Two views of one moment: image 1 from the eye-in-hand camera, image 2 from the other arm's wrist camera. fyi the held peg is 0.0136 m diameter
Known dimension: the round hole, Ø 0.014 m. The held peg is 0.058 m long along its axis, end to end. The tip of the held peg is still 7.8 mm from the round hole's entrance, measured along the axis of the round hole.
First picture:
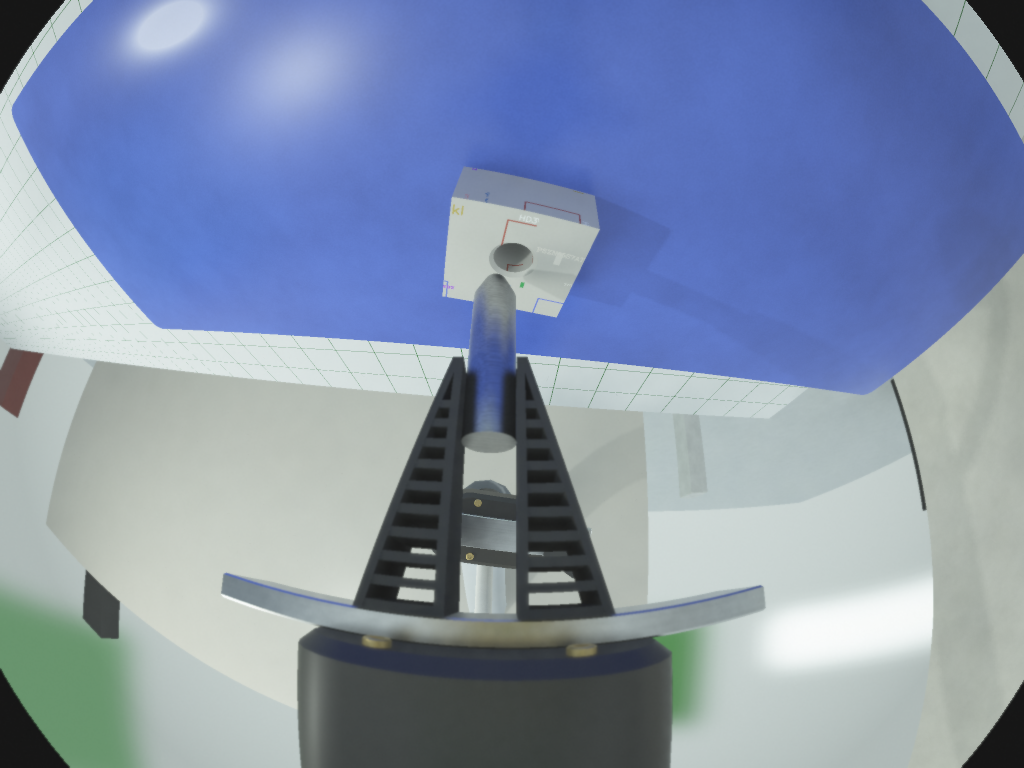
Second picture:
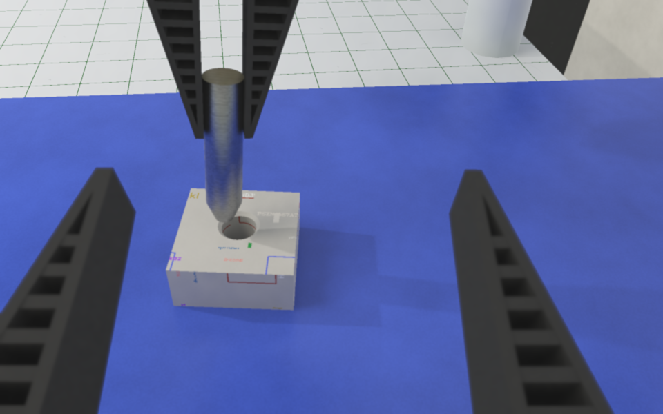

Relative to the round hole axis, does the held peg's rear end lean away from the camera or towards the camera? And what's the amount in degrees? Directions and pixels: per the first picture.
towards, 4°
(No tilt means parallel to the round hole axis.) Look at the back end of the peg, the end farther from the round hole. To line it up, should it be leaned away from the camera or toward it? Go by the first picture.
Away
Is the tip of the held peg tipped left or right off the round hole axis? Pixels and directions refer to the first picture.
left
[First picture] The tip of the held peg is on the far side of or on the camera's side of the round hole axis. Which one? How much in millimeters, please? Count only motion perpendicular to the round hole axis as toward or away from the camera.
far side, 3.4 mm
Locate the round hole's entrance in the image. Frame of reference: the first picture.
[513, 260]
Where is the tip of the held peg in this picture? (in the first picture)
[495, 281]
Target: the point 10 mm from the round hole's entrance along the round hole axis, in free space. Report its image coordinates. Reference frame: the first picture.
[510, 280]
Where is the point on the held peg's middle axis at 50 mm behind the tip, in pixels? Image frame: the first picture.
[489, 412]
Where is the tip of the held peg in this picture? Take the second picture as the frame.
[224, 216]
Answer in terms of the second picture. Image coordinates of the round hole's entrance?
[238, 225]
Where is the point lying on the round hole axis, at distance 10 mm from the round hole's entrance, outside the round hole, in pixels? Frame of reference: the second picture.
[237, 206]
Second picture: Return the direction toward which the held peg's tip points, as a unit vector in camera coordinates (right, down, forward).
[-0.10, 0.80, 0.59]
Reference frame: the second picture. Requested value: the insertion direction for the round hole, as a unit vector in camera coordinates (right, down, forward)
[-0.04, 0.75, 0.66]
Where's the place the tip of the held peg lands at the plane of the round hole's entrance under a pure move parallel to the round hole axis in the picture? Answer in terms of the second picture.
[226, 231]
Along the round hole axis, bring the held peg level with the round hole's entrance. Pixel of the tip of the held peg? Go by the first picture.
[498, 265]
